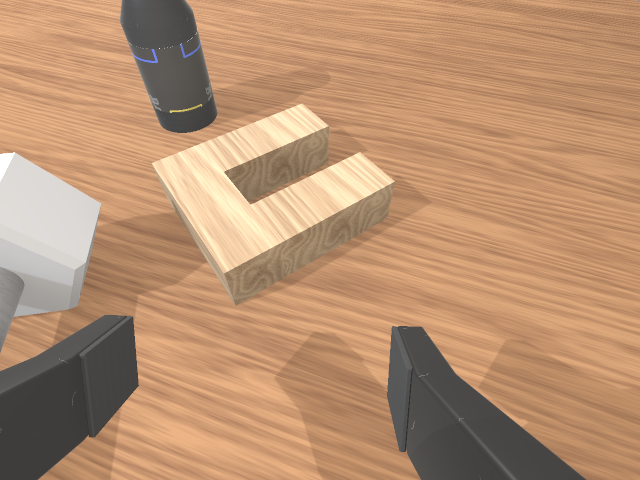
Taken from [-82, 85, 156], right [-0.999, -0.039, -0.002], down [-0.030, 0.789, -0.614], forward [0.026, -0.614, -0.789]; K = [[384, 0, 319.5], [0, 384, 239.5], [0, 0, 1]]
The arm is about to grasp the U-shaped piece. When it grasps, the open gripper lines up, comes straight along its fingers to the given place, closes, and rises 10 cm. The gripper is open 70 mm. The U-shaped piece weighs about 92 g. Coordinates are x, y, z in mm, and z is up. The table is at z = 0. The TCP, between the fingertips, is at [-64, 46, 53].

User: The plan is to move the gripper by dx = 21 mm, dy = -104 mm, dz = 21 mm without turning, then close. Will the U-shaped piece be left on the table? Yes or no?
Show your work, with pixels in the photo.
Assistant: Open fingertips: [150, 79] and [325, 83]
Their height above the table: 74 mm
Way in: clear.
Between the pads: nothing. They close 51 mm to the side of it.
Answer: Yes
